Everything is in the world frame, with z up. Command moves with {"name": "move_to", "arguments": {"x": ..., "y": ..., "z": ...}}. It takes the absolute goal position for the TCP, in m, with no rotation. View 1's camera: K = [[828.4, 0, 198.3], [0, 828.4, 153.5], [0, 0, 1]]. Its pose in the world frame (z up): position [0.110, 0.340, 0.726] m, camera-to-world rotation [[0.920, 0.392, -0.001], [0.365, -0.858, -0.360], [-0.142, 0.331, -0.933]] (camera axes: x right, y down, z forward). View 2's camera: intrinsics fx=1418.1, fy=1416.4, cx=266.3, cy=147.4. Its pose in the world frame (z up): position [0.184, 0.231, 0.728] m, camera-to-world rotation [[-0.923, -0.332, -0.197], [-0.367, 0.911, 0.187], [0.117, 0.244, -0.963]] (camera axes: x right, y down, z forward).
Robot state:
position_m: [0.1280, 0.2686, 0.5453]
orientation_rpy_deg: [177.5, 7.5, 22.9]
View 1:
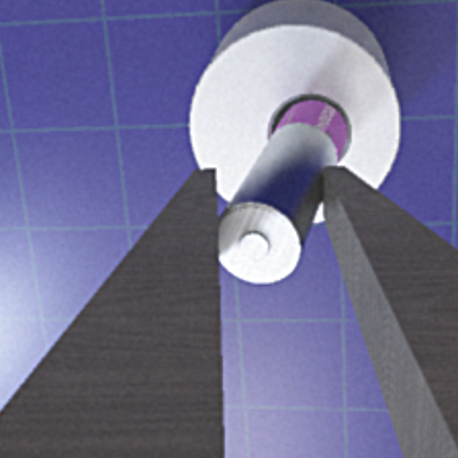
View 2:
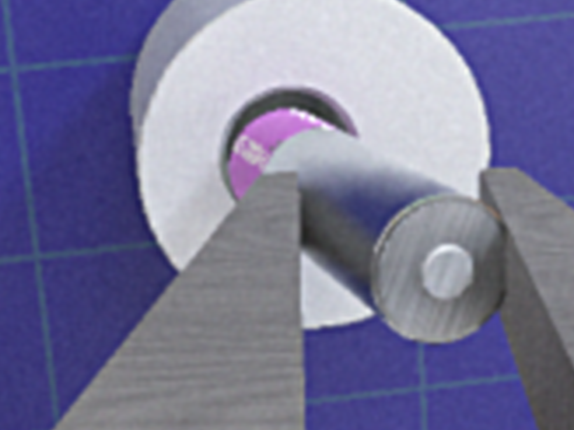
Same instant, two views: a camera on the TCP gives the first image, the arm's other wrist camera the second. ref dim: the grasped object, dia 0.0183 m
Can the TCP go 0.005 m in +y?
{"name": "move_to", "arguments": {"x": 0.1280, "y": 0.2736, "z": 0.5453}}
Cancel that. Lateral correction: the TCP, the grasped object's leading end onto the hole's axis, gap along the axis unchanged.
{"name": "move_to", "arguments": {"x": 0.1273, "y": 0.2670, "z": 0.5453}}
